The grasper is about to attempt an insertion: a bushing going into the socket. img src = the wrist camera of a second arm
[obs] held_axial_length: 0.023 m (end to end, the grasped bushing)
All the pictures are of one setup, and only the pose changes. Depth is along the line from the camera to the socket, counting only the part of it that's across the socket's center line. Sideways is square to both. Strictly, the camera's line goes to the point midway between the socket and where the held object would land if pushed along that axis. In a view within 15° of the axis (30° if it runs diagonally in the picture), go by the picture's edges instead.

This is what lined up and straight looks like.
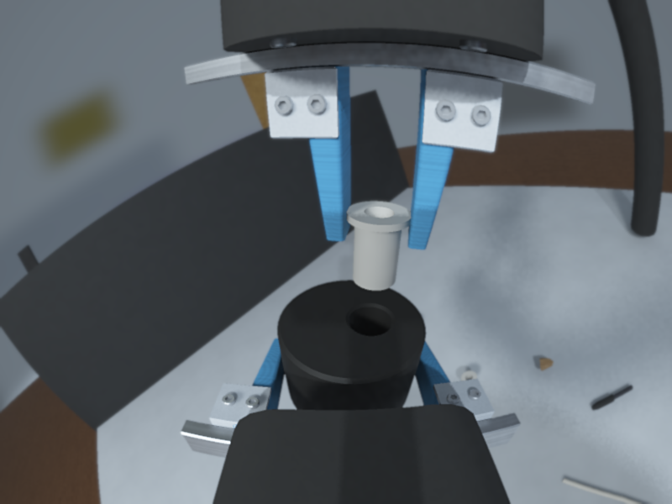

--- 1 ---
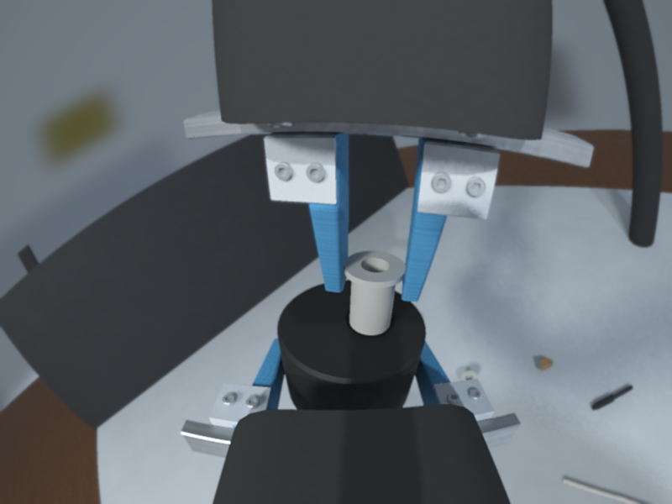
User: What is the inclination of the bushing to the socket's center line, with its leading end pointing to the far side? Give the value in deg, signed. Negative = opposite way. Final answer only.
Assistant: -1
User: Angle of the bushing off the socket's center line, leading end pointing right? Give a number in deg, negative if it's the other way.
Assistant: 0
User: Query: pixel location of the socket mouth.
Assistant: (370, 318)
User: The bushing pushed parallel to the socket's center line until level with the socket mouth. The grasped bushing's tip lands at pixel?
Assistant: (369, 325)
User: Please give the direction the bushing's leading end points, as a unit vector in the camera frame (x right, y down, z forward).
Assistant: [-0.01, 0.90, 0.44]

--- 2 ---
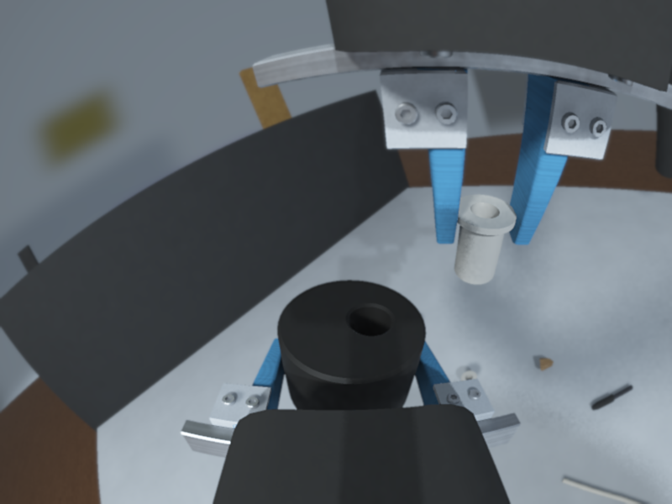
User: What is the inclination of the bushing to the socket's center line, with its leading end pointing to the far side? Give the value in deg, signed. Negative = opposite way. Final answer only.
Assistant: 12
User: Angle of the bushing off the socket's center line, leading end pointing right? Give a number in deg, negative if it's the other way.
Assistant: 5
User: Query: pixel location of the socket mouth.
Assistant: (370, 318)
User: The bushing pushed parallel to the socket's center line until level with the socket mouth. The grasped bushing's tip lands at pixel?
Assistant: (458, 320)
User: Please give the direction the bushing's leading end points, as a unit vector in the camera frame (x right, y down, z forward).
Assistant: [0.15, 0.80, 0.59]

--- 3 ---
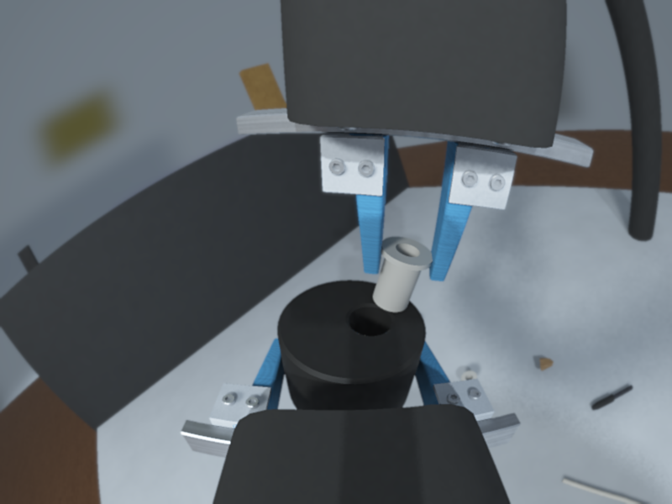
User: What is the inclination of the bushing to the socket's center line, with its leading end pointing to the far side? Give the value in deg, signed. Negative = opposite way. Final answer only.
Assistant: 0
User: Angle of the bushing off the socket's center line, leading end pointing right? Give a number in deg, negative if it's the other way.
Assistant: -10
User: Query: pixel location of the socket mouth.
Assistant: (370, 318)
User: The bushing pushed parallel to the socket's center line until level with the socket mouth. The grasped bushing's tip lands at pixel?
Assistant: (390, 302)
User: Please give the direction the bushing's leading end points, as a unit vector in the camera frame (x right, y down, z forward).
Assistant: [-0.17, 0.86, 0.49]

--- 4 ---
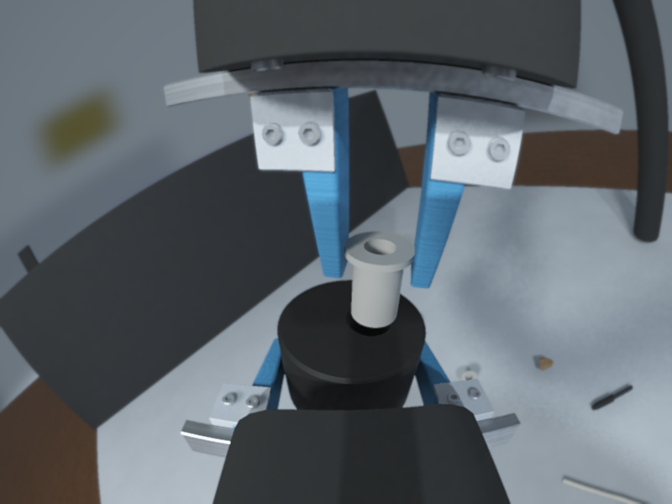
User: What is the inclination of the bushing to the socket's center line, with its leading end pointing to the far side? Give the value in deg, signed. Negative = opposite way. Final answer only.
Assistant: 0
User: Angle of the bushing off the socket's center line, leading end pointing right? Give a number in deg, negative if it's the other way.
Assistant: 0
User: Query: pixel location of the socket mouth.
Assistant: (370, 318)
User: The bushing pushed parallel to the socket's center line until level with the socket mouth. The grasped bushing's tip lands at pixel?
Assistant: (371, 339)
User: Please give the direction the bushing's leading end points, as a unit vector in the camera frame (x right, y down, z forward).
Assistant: [0.00, 0.89, 0.46]

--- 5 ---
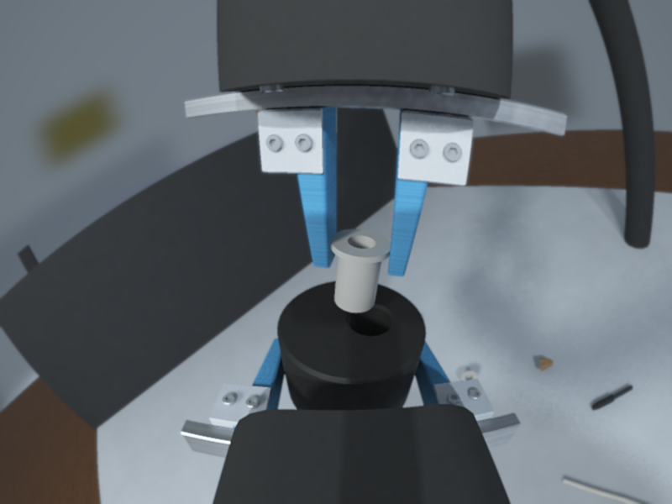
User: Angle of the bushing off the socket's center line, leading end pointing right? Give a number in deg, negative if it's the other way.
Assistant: -4
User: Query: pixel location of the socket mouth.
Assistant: (370, 318)
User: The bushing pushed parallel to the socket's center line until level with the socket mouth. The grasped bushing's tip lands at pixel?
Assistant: (353, 315)
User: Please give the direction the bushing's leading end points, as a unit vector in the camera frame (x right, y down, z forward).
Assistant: [-0.06, 0.89, 0.46]

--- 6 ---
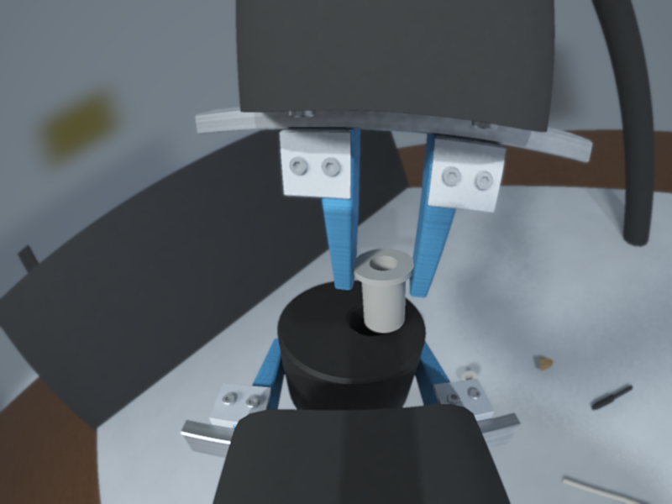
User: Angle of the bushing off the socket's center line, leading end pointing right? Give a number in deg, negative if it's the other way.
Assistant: 6
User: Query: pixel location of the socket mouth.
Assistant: (370, 318)
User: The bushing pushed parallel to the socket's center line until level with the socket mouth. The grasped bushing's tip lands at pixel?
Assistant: (383, 324)
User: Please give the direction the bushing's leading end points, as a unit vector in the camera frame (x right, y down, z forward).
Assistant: [0.11, 0.89, 0.44]

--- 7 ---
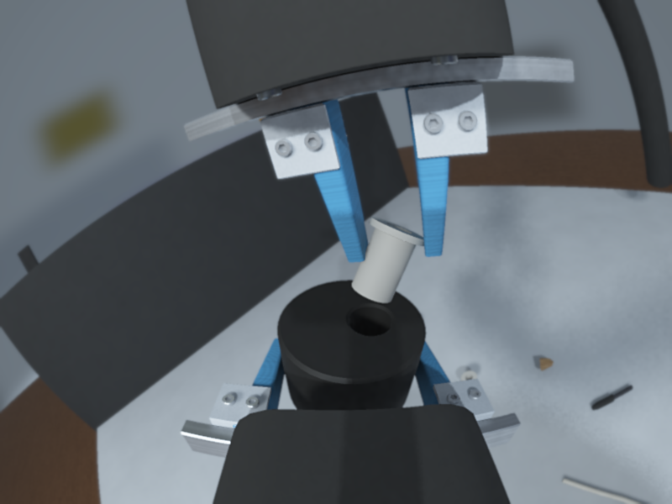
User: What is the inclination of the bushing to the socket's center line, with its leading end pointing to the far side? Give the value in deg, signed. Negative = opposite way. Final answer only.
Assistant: -17
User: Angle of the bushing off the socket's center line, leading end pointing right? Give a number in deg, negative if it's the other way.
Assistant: -18
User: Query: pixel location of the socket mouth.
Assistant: (370, 318)
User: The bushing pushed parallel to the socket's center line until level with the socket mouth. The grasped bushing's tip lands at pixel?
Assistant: (368, 322)
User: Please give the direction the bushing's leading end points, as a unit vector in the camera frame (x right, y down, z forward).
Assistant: [-0.35, 0.91, 0.21]
